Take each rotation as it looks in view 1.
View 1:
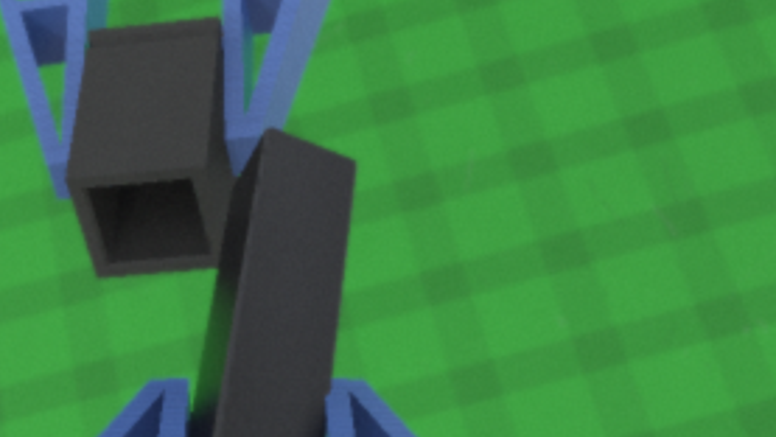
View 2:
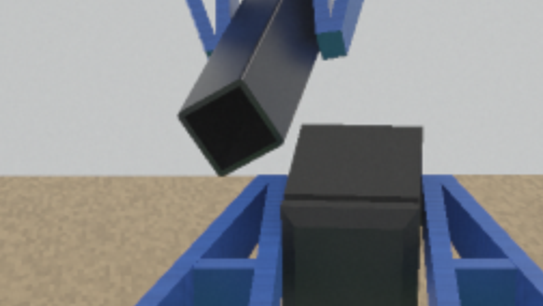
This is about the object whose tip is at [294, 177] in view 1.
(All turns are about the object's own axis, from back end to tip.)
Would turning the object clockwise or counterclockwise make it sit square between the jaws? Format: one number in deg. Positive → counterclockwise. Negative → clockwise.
22.7
